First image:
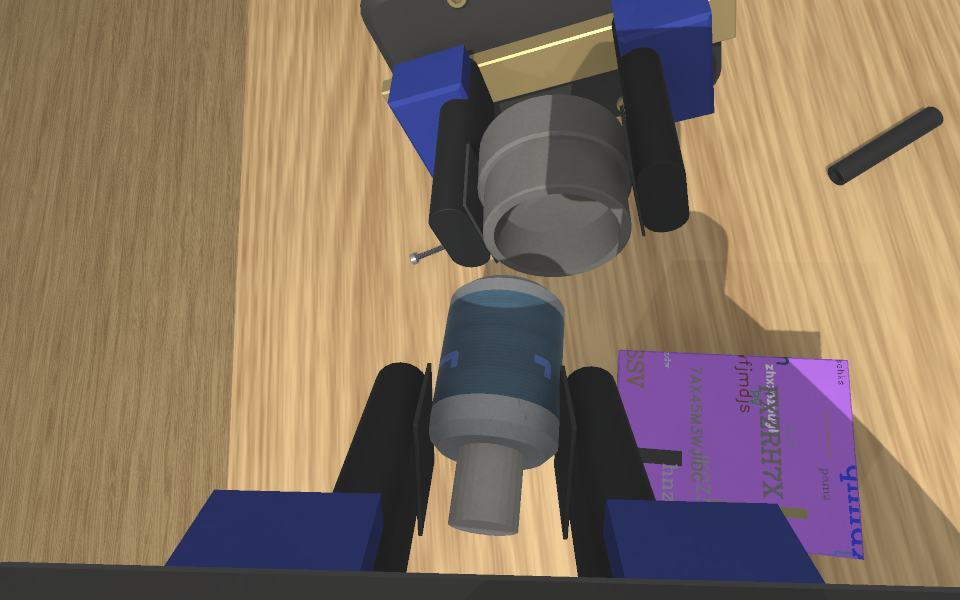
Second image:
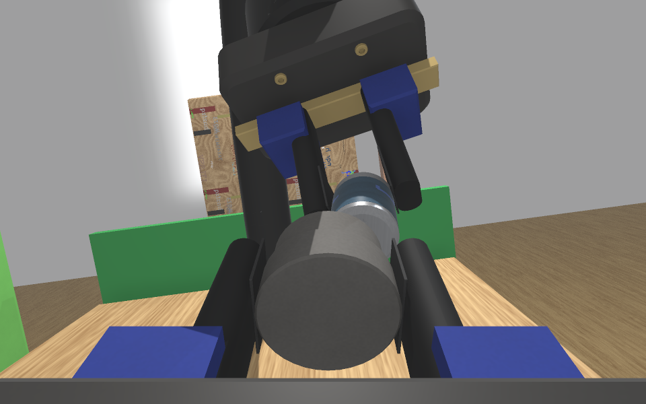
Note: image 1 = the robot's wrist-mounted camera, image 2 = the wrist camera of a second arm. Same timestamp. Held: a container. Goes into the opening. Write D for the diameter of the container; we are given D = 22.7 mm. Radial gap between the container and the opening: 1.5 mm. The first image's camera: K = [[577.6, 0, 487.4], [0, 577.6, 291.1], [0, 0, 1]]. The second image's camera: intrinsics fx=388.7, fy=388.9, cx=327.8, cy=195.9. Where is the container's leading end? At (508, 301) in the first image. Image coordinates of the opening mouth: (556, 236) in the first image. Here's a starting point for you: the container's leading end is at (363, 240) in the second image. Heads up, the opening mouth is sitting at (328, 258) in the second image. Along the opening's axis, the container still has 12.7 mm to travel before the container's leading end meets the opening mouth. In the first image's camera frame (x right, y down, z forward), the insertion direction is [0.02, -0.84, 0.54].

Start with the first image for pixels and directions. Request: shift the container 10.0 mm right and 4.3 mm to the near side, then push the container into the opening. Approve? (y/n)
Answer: No. Tilt the container's rear end 5.0° right, pivoting on its leading end. Then make that move, and guide it straight in.
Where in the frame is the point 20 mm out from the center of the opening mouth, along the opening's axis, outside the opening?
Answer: (560, 321)
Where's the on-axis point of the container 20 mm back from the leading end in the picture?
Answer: (497, 394)
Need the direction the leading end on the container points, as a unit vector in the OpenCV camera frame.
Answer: [0.11, -0.83, 0.54]
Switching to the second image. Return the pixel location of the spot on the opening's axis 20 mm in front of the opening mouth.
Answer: (328, 224)
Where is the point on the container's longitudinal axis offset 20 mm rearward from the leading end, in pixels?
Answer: (363, 210)
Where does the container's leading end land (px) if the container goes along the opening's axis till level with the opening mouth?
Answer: (366, 263)
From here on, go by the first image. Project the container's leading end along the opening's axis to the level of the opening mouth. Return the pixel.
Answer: (508, 250)
